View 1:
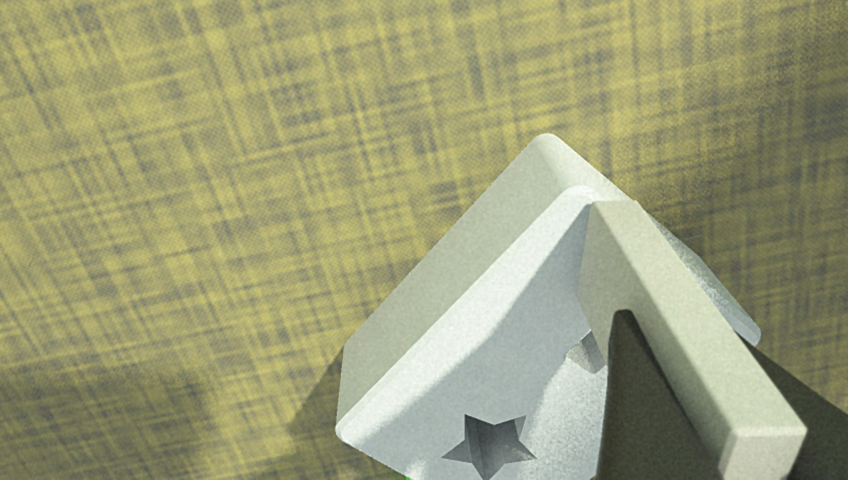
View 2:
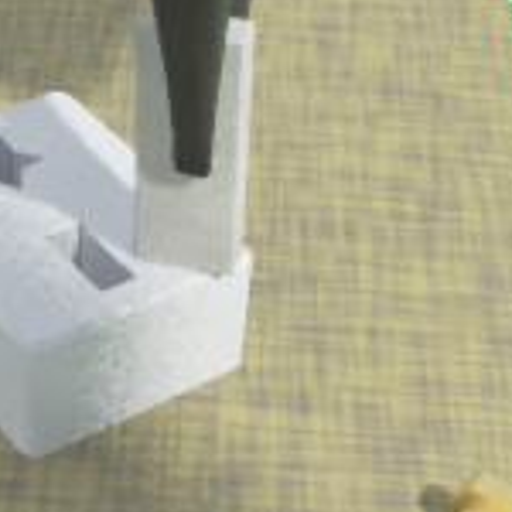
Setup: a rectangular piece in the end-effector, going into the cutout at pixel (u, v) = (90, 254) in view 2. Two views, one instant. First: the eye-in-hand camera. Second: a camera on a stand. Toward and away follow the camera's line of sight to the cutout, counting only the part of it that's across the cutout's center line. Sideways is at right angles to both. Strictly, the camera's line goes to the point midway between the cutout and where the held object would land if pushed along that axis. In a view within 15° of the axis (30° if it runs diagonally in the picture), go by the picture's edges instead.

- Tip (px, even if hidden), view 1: (605, 249)
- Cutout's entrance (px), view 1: (617, 333)
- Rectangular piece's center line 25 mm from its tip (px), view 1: (652, 333)
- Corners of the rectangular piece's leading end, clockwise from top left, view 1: (593, 202), (633, 201), (615, 293), (578, 294)
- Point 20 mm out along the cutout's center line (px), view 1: (652, 402)
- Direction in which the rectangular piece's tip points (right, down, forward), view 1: [-0.05, -0.49, 0.87]
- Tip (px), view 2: (188, 256)
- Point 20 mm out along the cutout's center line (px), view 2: (92, 175)
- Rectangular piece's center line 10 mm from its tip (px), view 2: (189, 217)
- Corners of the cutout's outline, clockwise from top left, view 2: (44, 234), (80, 221), (137, 275), (101, 289)
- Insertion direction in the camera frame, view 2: [-0.07, 0.78, 0.62]
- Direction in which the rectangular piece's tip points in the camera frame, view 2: [-0.03, 0.78, 0.62]
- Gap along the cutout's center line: 0.5 mm
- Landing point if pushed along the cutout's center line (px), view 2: (188, 258)
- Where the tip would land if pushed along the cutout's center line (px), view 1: (604, 248)
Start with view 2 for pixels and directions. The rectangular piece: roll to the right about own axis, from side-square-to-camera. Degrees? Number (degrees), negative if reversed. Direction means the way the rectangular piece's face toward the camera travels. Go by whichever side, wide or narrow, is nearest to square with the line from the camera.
-14.5
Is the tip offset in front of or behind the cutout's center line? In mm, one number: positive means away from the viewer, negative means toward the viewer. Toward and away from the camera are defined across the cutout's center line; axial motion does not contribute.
+0.4
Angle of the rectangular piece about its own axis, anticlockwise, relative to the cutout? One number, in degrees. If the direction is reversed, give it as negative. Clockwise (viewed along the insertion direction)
+38.3
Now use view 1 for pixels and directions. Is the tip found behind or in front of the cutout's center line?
In front
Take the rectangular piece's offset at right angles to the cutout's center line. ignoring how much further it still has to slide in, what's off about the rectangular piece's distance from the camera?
it's too close
